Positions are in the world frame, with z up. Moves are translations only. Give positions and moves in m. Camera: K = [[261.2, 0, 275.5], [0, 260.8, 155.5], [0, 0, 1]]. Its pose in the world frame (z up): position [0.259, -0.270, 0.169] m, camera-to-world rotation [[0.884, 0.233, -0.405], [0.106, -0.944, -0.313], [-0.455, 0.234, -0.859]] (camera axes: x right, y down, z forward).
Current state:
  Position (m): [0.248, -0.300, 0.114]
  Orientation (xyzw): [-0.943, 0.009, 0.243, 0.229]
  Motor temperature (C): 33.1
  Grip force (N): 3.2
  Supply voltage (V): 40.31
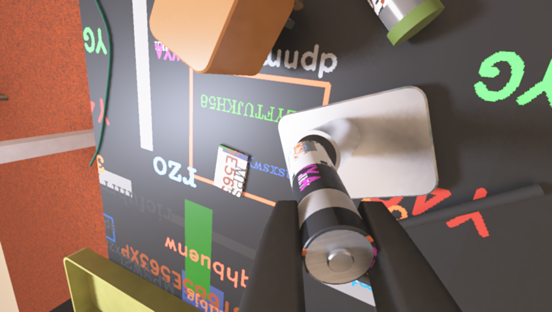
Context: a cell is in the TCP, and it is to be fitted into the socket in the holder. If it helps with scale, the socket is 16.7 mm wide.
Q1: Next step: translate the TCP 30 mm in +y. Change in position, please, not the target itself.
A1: [0.000, 0.030, 0.000]

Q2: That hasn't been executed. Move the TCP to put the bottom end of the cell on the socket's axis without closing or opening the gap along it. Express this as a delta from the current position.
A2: [0.001, 0.000, 0.000]
